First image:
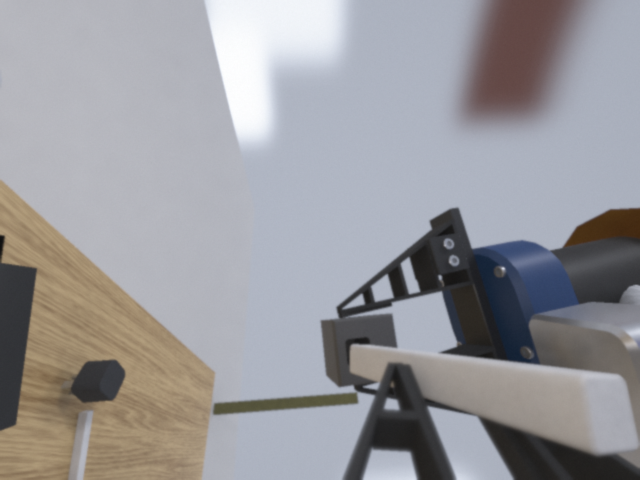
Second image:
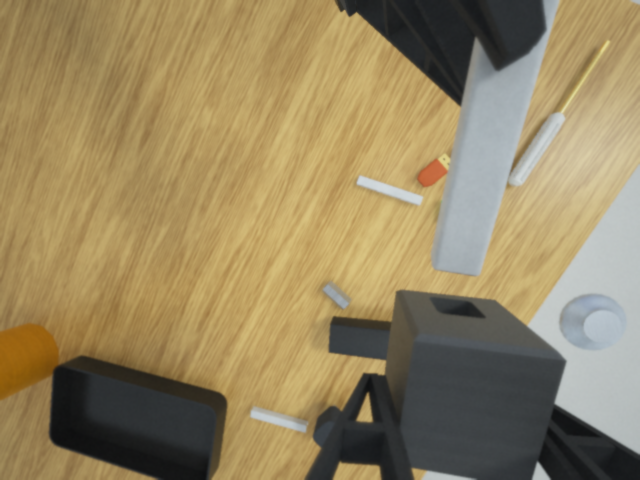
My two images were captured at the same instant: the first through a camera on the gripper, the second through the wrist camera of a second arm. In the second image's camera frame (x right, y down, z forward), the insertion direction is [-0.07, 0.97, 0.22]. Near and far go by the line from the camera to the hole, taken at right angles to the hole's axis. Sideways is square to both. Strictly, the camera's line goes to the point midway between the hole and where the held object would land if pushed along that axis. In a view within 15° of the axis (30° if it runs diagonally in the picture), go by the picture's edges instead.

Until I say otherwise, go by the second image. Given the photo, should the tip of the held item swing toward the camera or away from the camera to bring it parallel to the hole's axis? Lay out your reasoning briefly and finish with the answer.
If it were straight, the held item would be seen about 78° from end-on
It's seen about 67° from end-on
Its rear end leans 78 - 67 = 11° toward the camera, so its tip points away from the camera
Final answer: toward
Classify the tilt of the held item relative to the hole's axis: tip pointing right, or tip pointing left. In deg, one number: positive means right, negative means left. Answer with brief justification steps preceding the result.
Tip at (453, 264)
30 mm back along its center line: (492, 103)
If it were straight, that would be at (481, 109)
The difference has a component of 10.5 px right
At about 6.45 px/mm, that's 10.5 / 6.45 = 1.6 mm
Its rear end leans asin(1.6 / 30) = 3° that way, so its tip points left
Final answer: -3
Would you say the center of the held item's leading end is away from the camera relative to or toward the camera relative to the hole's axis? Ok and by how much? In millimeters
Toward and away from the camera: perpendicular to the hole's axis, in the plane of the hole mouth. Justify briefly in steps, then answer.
The second image: tip at (453, 264), hole at (455, 306)
The first image: tip at (361, 358), hole at (358, 351)
Let g be the gap along the axis, d the offset away from the second image's camera, and s the offset to the right in the second image
s ≈ -1.9 mm
In the second image it looks 8.4 mm out along the axis: 0.94 g + 0.33 d = 8.4
In the first image it looks 1.5 mm out along the axis: 0.29 g - 0.95 d - 0.07 s = 1.5
Solving: g = 8.5 mm, d = 1.2 mm
Final answer: 1.2 mm away
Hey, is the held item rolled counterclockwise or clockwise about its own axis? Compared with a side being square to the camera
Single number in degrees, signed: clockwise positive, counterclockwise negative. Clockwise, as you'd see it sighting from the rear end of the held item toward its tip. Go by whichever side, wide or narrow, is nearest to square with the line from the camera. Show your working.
Across its tip, its midline runs from (430, 261) to (476, 268)
Square to the camera, that would run from (431, 260) to (476, 270)
So it's rolled about 11° counterclockwise
Final answer: -11
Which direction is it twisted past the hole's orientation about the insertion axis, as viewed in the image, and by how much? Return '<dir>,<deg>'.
clockwise,9
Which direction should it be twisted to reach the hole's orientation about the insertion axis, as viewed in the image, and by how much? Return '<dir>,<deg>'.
counterclockwise,9
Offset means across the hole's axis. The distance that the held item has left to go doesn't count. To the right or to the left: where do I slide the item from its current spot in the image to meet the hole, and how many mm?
To the right, 1.9 mm
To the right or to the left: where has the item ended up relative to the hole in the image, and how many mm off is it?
To the left, 1.9 mm
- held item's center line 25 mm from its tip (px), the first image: (408, 369)
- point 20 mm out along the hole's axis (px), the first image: (378, 357)
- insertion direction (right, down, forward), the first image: [-0.15, 0.23, 0.96]
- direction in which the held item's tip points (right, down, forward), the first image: [-0.33, 0.23, 0.91]
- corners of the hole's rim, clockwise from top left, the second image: (427, 296), (470, 301), (488, 319), (438, 313)
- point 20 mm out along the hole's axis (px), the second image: (473, 210)
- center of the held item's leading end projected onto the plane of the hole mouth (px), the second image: (446, 302)
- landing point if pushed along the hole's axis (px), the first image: (354, 356)
